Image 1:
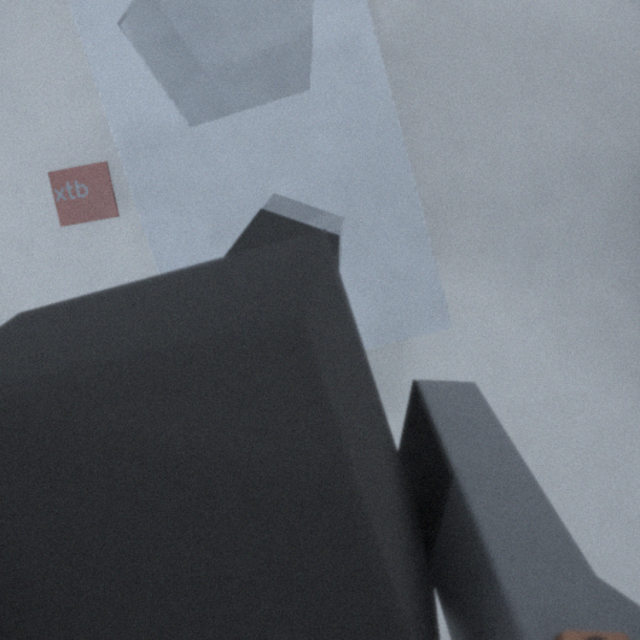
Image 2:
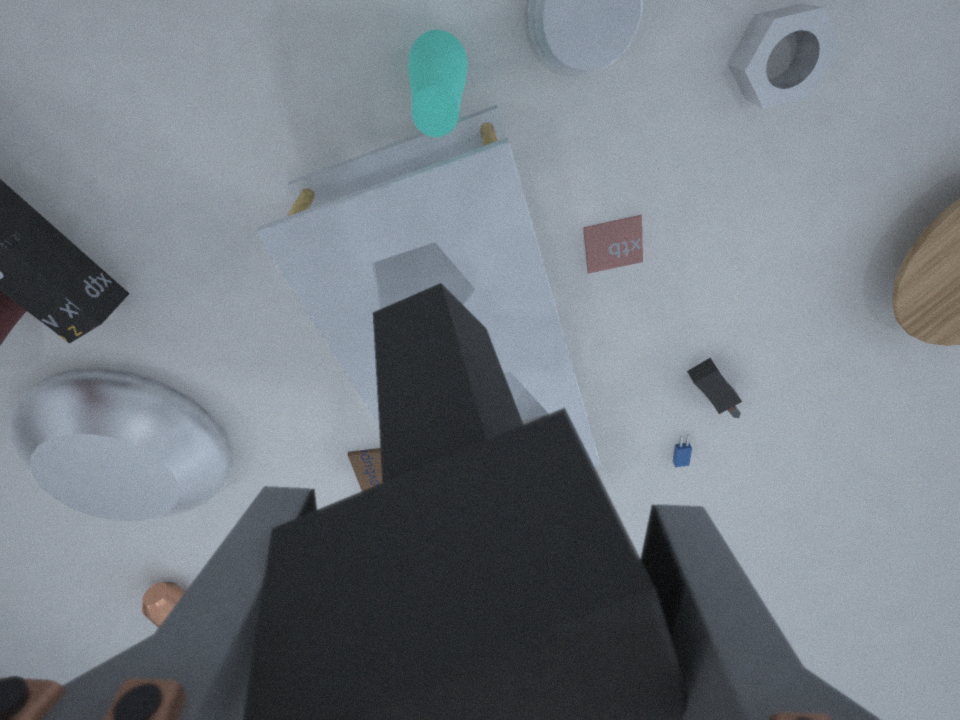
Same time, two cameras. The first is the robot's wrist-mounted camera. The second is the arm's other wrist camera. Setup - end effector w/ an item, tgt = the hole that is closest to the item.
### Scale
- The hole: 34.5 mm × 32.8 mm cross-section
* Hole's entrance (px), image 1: [291, 250]
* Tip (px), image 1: [282, 272]
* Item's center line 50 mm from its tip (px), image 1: [245, 357]
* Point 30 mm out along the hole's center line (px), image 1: [293, 281]
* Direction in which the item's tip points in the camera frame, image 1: [0.25, -0.22, 0.94]
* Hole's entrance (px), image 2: [420, 291]
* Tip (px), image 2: [427, 336]
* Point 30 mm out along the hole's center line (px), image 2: [417, 344]
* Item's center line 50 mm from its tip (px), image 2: [452, 458]
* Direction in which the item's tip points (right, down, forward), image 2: [-0.19, -0.57, 0.80]
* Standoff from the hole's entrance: 25.2 mm
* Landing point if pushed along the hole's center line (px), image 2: [429, 292]
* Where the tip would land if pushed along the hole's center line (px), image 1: [282, 247]
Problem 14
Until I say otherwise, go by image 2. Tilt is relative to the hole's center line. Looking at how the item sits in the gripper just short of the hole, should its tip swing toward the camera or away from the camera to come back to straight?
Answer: Its tip should swing 3° toward the camera.
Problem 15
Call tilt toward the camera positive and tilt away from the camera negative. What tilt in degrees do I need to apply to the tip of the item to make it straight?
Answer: +3°
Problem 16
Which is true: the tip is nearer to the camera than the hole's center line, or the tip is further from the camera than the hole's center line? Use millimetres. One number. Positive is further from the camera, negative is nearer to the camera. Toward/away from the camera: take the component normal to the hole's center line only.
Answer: 0.4
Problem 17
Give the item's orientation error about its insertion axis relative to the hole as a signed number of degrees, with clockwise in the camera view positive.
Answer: -2°
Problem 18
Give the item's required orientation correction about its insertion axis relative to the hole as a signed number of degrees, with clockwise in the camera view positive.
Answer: 2°
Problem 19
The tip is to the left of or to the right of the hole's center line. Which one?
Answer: Right
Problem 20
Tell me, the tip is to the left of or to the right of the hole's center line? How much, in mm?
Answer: Right, 2.8 mm
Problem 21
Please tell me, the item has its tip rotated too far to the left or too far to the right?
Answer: Too far to the left.
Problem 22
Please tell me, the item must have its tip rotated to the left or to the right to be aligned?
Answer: To the right.
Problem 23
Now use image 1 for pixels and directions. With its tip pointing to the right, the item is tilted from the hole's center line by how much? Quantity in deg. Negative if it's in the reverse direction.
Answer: 8
